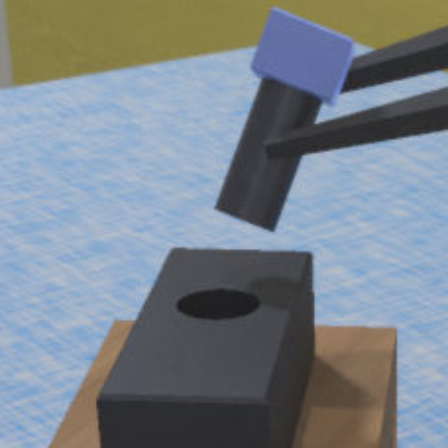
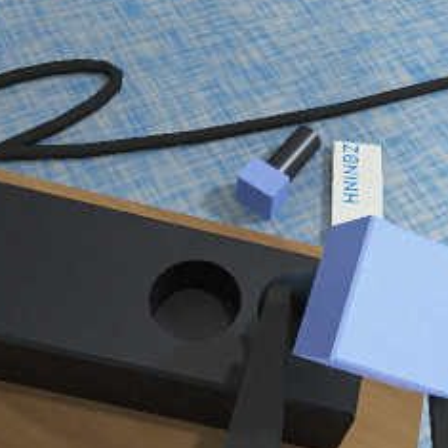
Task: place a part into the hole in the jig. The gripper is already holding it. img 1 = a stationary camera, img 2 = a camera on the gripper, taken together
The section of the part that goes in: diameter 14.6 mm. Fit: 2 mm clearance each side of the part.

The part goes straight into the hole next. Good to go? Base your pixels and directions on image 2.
Not yet. Swing the part's top 16° left and 24° away from the camera, pivoting on its tip. Move the part 19.4 mm left and 6.7 mm away from the camera. Then guide it straight in.
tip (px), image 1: (244, 220)
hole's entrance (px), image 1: (218, 304)
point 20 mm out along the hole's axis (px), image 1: (214, 217)
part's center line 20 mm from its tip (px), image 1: (274, 137)
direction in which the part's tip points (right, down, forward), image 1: [-0.37, 0.92, 0.12]
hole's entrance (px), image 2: (195, 299)
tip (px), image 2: (294, 310)
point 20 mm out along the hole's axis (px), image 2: (194, 250)
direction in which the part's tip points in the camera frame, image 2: [-0.43, 0.07, 0.90]
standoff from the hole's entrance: 12.6 mm
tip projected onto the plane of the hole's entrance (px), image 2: (288, 336)
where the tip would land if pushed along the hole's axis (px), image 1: (246, 272)
